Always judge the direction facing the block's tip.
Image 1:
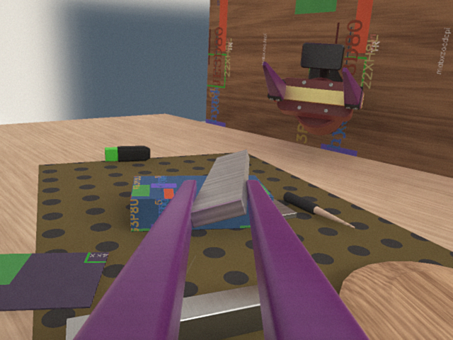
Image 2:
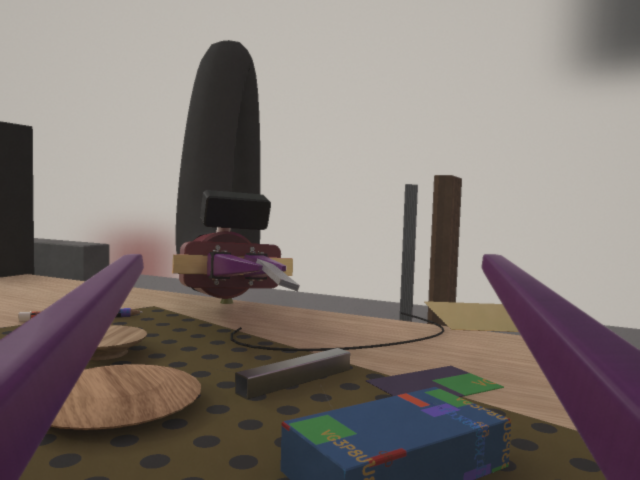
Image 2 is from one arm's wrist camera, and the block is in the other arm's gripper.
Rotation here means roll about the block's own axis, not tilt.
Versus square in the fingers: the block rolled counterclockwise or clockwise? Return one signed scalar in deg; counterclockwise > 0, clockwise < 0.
-17
